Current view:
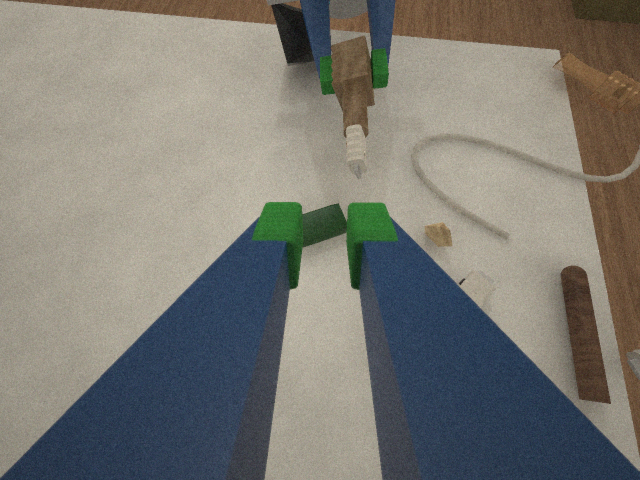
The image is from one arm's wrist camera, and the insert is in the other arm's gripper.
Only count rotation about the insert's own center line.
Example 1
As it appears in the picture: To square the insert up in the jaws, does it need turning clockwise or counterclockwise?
Clockwise
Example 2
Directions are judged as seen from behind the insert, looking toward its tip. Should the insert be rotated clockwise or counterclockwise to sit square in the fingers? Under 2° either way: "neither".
Counterclockwise
